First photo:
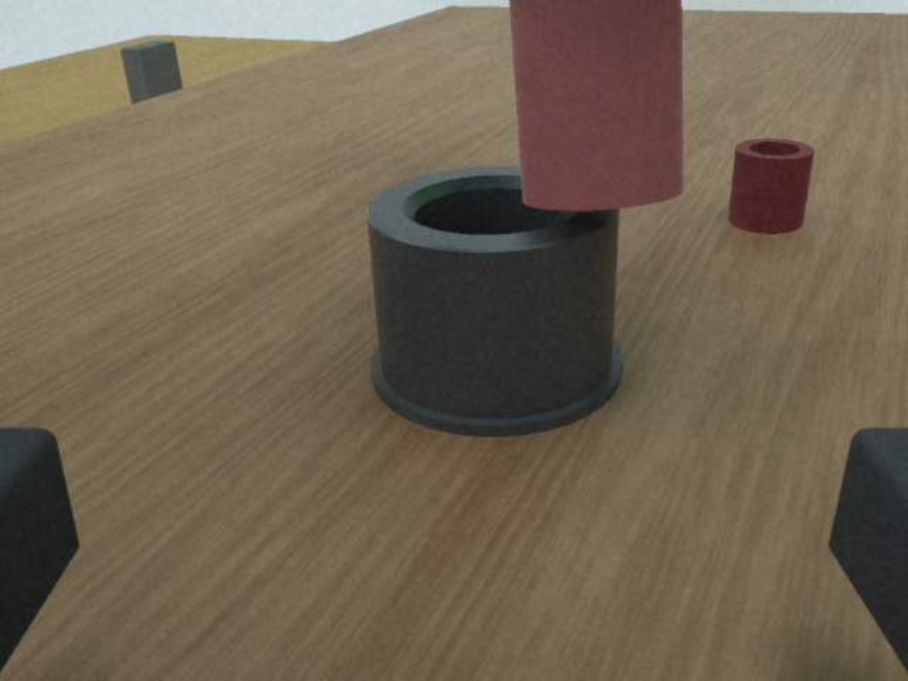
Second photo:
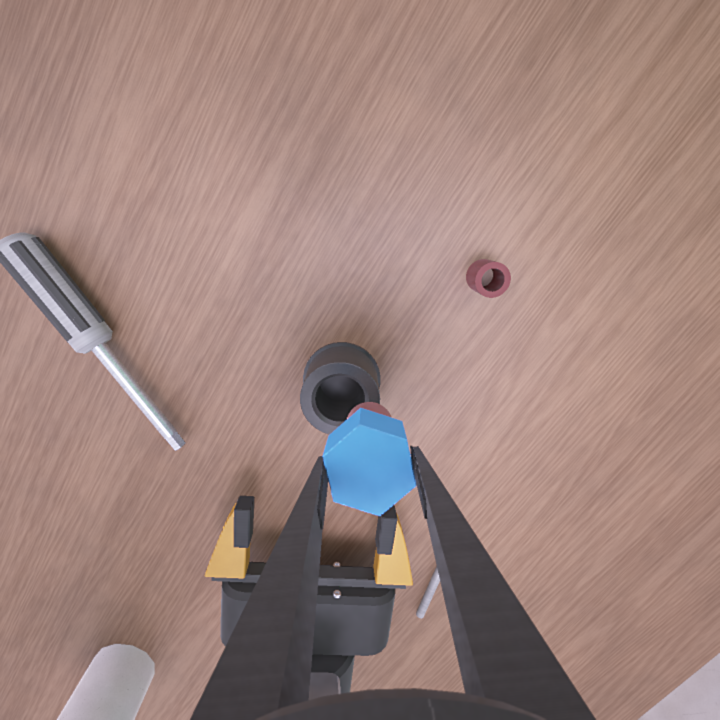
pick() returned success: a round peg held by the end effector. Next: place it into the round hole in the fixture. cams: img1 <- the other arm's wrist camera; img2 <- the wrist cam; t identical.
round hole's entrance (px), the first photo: (492, 202)
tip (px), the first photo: (601, 194)
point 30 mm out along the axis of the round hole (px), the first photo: (487, 24)
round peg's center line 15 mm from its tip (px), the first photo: (598, 100)
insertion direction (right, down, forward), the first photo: [0.04, 0.88, 0.47]
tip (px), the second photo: (369, 424)
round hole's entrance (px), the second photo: (340, 400)
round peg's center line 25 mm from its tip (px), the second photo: (369, 440)
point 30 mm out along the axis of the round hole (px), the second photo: (337, 425)
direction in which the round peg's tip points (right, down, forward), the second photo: [0.02, -0.15, 0.99]
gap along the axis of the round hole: 4 mm
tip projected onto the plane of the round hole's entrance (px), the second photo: (369, 421)
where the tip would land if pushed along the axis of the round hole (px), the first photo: (600, 219)

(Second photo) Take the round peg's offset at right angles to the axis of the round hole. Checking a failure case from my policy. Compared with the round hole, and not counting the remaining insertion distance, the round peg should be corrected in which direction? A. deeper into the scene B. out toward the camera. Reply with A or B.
B

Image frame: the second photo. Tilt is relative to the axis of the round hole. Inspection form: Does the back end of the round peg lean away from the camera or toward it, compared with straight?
The back end leans 10° toward the camera.

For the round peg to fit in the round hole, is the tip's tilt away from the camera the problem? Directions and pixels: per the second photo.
Yes

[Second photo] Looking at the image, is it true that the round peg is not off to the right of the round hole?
No

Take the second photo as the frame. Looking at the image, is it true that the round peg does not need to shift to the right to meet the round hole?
Yes

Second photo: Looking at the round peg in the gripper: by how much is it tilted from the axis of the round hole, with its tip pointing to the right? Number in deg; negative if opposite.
+2

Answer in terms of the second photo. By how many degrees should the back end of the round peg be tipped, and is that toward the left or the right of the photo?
2°, toward the right.
